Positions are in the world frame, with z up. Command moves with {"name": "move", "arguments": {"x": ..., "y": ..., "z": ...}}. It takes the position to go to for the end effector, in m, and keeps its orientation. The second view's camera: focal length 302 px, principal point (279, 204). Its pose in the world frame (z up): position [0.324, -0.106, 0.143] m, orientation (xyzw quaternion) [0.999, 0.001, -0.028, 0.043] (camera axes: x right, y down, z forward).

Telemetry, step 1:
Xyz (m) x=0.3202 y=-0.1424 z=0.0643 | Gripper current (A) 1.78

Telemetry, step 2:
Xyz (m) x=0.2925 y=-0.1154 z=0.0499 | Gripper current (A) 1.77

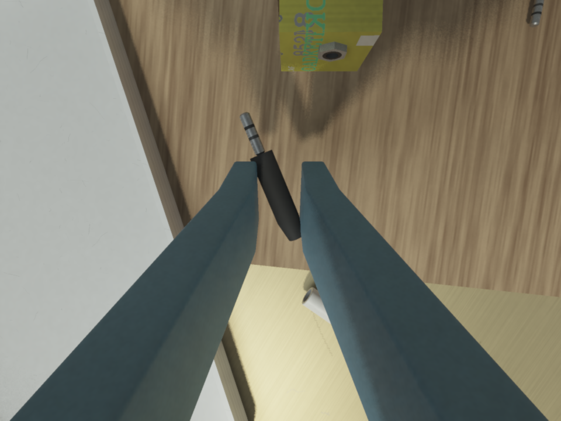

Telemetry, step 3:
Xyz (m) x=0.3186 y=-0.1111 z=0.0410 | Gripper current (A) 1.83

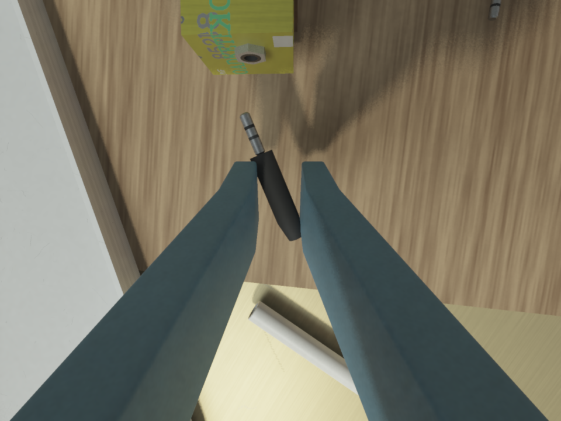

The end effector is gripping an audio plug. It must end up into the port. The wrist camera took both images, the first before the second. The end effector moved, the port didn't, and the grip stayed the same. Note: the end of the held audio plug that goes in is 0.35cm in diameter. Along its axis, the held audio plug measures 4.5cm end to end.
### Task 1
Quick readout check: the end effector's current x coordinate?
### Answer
0.3186 m

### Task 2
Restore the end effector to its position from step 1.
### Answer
{"name": "move", "arguments": {"x": 0.3202, "y": -0.1424, "z": 0.0643}}

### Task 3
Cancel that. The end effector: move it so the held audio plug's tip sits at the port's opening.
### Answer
{"name": "move", "arguments": {"x": 0.3212, "y": -0.0945, "z": 0.0421}}

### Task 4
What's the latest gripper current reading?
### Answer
1.83 A

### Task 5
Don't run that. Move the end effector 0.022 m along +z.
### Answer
{"name": "move", "arguments": {"x": 0.3186, "y": -0.1111, "z": 0.0630}}
